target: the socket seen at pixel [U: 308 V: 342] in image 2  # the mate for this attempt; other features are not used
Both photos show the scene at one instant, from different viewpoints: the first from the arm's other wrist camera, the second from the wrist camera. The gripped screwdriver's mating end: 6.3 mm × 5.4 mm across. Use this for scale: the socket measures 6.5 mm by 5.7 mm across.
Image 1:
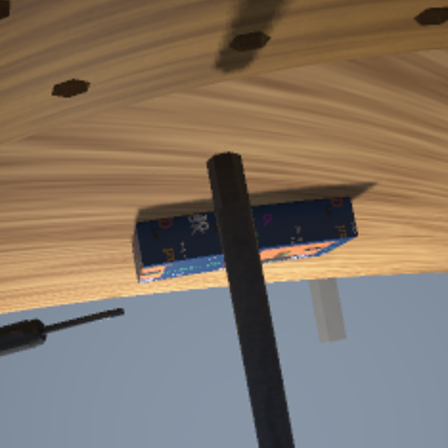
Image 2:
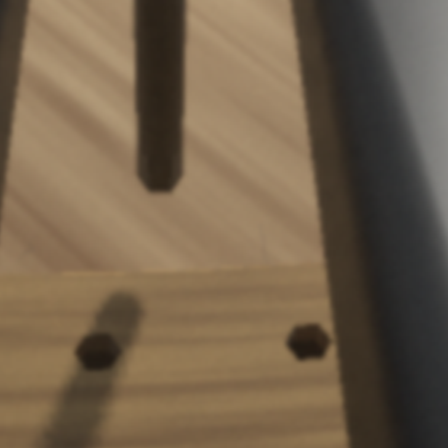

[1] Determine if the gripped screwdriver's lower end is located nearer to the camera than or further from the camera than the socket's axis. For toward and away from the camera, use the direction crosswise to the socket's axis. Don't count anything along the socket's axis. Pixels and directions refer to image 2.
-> further
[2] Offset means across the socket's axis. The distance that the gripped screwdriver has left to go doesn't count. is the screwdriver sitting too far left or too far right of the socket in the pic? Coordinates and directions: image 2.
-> too far left
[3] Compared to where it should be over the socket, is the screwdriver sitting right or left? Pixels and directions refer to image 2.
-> left
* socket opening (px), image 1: (70, 88)
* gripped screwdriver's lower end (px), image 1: (223, 156)
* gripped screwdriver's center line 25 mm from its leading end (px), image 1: (248, 292)
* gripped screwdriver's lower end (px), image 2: (160, 177)
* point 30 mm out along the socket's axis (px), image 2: (327, 240)
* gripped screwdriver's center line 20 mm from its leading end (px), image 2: (160, 98)
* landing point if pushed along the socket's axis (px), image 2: (160, 213)
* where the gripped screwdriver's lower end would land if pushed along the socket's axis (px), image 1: (213, 106)
